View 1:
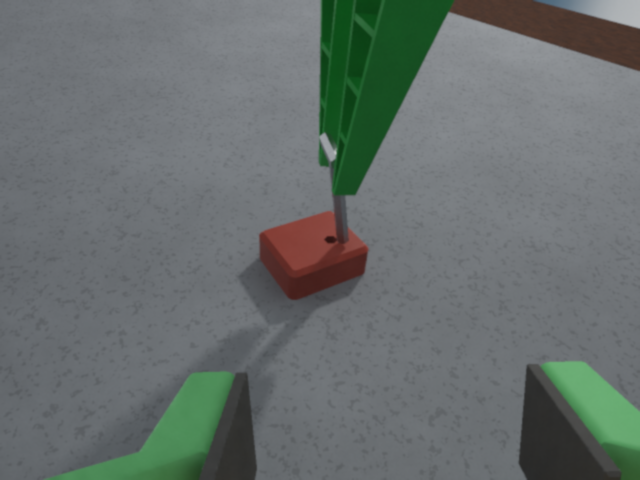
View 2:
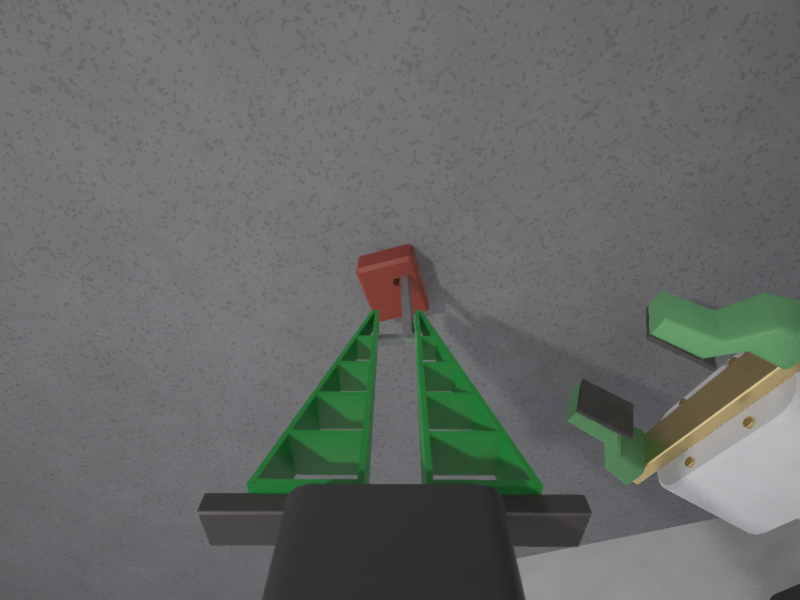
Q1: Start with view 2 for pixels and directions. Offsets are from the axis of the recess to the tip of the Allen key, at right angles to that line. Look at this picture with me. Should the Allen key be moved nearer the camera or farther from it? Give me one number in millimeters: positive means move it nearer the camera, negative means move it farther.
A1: -4.0 mm
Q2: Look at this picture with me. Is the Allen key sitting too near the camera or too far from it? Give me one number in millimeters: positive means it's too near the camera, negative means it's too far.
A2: +4.0 mm
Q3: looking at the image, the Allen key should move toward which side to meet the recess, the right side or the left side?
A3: the left side
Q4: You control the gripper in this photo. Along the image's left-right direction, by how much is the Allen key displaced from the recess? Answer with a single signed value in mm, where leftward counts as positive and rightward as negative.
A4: -3.3 mm
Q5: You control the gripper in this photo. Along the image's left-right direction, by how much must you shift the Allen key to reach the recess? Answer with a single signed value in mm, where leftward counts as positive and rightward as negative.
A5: +3.3 mm
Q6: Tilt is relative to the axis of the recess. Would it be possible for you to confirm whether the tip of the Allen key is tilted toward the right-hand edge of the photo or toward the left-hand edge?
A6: It is tilted toward the left-hand edge.
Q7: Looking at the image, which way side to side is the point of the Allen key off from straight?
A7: Left
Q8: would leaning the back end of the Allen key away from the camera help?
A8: no
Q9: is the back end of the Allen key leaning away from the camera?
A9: yes
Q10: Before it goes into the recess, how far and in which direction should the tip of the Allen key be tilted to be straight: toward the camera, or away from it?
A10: 10.0° away from the camera
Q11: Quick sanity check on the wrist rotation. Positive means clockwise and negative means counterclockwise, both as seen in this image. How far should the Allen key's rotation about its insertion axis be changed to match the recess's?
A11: -16.9°
